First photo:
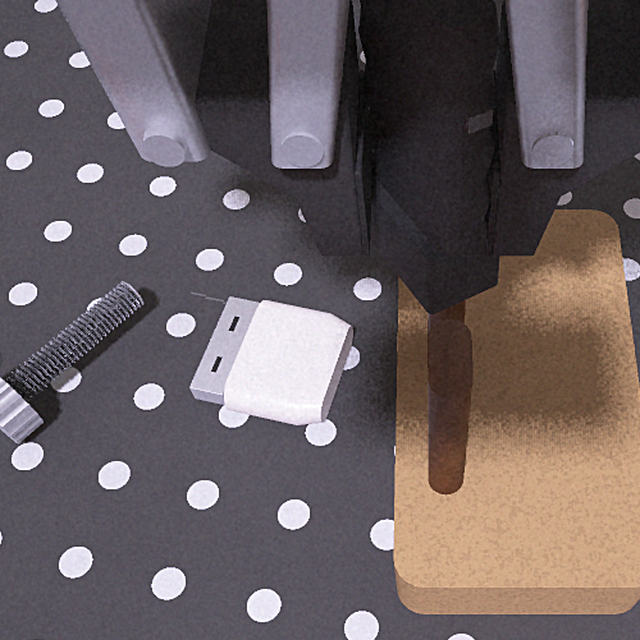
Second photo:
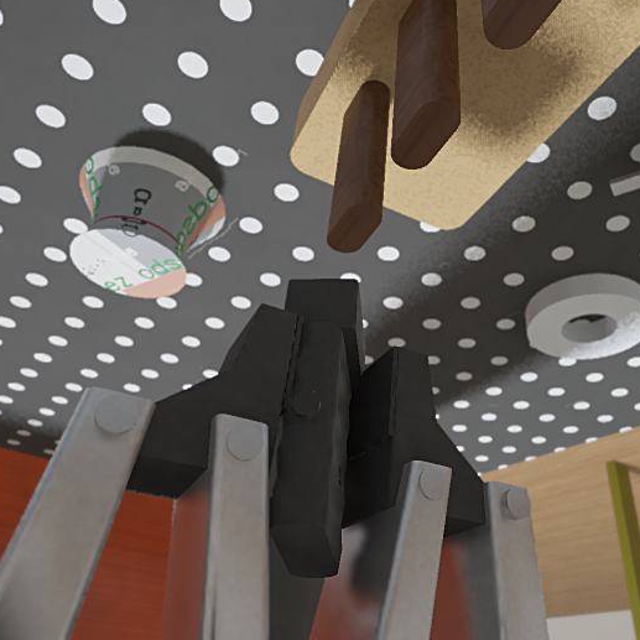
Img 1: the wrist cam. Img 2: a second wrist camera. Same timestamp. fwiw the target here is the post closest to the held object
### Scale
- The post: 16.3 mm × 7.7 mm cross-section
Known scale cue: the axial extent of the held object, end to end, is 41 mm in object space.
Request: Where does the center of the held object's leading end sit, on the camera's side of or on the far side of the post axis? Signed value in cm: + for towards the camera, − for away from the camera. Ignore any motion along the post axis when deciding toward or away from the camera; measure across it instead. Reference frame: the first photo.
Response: -0.2
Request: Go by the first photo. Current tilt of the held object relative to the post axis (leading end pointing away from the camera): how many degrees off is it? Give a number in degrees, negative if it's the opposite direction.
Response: -5.7
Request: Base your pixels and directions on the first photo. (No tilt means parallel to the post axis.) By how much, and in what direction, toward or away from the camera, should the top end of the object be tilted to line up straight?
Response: 5.7° toward the camera
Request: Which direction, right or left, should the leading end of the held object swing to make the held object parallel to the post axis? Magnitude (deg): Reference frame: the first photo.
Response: left, 1.1°
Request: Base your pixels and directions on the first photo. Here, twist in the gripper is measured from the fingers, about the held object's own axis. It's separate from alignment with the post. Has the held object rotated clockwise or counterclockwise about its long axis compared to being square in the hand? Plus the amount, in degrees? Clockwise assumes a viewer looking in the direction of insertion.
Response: counterclockwise, 30.6°
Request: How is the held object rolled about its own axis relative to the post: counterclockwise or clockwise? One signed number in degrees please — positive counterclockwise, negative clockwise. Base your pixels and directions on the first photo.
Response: +30.6
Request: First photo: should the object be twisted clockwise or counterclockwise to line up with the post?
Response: clockwise
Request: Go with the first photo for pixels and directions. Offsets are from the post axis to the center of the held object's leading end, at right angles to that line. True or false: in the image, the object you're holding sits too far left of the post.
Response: True
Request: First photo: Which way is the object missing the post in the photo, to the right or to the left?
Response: It's missing it to the left.
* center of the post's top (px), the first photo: (450, 357)
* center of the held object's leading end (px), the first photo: (429, 257)
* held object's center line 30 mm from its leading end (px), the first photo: (425, 67)
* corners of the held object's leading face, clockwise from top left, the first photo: (361, 231), (428, 203), (500, 285), (430, 317)
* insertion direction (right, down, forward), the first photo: [0.00, 0.44, 0.90]
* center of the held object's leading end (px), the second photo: (329, 316)
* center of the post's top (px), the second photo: (353, 229)
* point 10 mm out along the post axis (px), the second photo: (349, 268)
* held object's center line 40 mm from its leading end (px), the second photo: (306, 548)
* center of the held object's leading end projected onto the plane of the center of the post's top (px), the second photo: (341, 217)
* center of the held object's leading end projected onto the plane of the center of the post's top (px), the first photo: (428, 348)
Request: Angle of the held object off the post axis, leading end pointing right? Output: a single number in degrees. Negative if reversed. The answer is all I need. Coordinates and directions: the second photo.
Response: -1.1
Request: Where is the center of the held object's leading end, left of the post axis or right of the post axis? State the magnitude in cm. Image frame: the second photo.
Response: left, 0.3 cm
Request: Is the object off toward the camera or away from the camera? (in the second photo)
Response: toward the camera
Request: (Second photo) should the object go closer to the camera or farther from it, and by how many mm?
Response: farther from the camera, 3 mm
